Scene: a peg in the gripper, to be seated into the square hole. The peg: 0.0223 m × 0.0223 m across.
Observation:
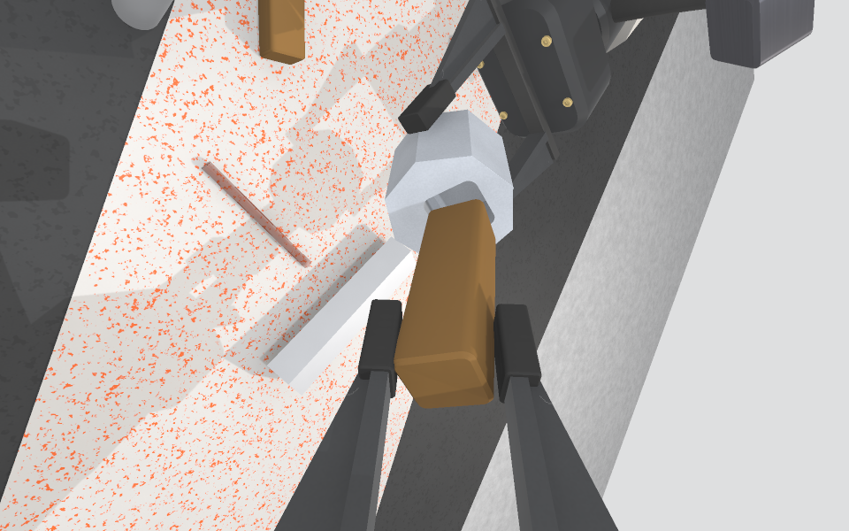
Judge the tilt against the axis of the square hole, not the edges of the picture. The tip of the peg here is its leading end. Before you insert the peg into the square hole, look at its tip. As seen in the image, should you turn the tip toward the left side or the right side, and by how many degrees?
The left side, 5 degrees

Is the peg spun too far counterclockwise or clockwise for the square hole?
Clockwise

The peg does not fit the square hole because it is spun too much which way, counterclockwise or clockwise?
clockwise

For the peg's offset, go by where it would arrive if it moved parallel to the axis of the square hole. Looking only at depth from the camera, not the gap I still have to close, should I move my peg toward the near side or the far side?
Toward the far side.

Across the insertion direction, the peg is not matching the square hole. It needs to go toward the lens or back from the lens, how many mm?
Back from the lens, 1.6 mm.

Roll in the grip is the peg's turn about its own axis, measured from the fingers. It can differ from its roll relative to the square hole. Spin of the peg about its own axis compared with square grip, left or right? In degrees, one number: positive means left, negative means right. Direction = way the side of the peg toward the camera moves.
22

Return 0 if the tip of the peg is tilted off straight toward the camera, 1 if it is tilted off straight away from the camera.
1

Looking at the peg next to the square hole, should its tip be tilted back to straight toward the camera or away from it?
Its tip should be tilted back toward the camera.

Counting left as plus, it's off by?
-1.0 mm

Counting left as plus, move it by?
1.0 mm

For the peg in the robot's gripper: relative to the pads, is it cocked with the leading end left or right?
right
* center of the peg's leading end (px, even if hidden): x=462, y=226
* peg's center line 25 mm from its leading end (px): x=457, y=267
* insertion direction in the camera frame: [0.04, -0.69, 0.73]
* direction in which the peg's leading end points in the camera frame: [0.14, -0.64, 0.75]
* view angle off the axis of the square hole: 36°
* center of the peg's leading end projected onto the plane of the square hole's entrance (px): x=461, y=208
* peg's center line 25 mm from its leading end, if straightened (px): x=464, y=270
